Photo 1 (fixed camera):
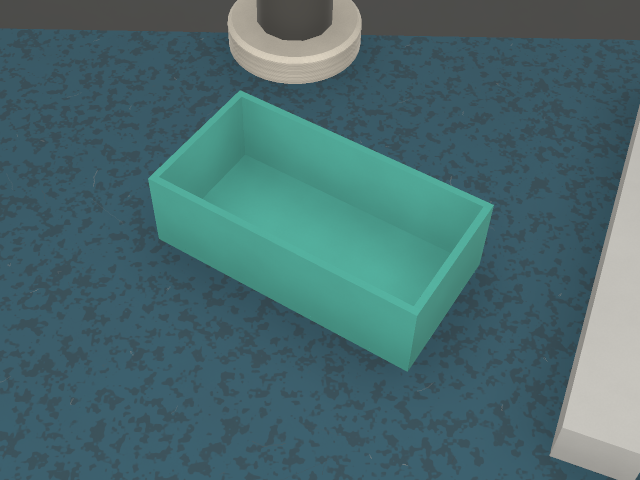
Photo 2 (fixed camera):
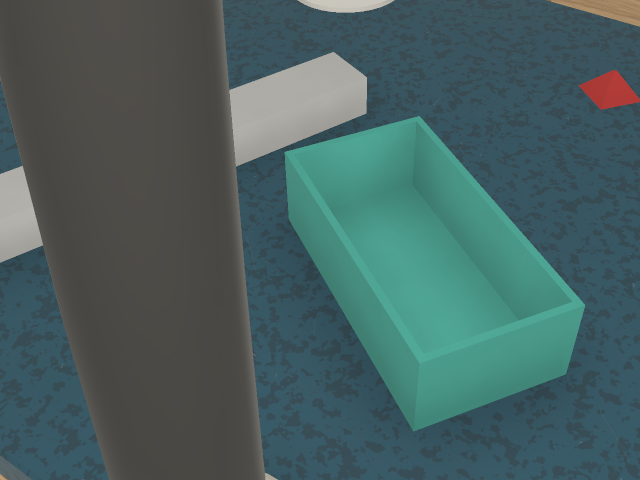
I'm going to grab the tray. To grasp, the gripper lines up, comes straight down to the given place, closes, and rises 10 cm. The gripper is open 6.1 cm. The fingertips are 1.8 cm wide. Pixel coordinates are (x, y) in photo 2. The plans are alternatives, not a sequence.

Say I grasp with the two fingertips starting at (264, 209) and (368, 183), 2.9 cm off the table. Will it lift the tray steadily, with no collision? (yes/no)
yes

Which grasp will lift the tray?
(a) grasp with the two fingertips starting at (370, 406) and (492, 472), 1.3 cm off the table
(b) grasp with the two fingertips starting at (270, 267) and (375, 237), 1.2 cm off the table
(b)

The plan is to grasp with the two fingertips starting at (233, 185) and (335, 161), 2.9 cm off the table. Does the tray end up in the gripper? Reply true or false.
false
